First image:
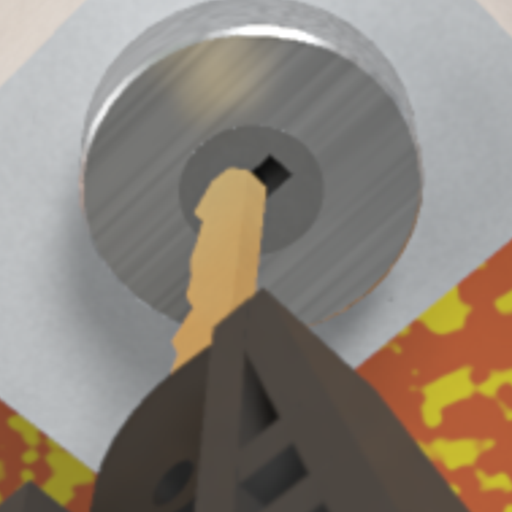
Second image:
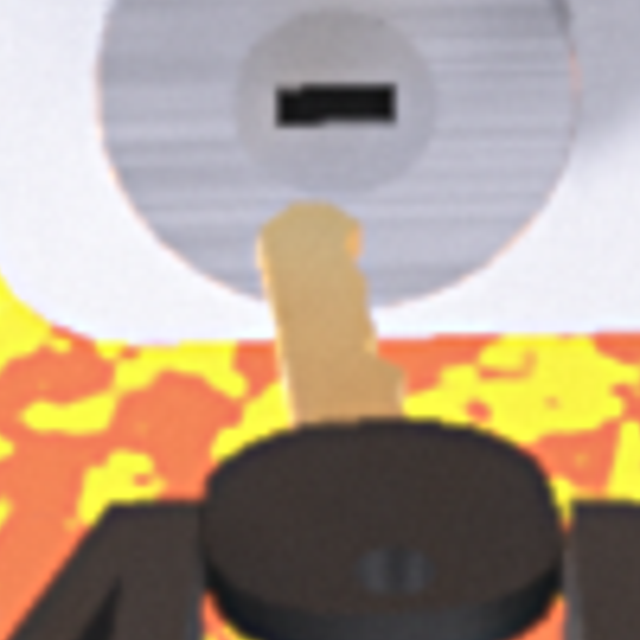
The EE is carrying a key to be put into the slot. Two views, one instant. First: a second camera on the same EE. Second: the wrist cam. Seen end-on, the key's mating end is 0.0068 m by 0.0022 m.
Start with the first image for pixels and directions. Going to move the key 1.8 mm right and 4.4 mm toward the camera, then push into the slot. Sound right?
Not yet. That move goes the wrong way. Swing the key's rear end 5° right and 4° toward the camera, pivoting on its tip. Move the key 1.8 mm right and 4.4 mm away from the camera. Then guide it straight in.
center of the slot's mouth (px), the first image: (251, 191)
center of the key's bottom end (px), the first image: (229, 183)
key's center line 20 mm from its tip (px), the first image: (211, 321)
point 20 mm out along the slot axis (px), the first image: (258, 307)
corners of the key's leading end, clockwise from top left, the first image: (212, 181), (229, 168), (247, 184), (229, 198)
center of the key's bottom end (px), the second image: (310, 217)
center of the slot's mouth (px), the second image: (335, 104)
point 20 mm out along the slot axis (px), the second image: (330, 254)
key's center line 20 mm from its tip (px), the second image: (346, 382)
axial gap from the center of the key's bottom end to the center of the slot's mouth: 6.7 mm
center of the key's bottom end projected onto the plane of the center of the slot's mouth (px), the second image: (312, 169)
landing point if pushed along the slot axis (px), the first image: (228, 147)
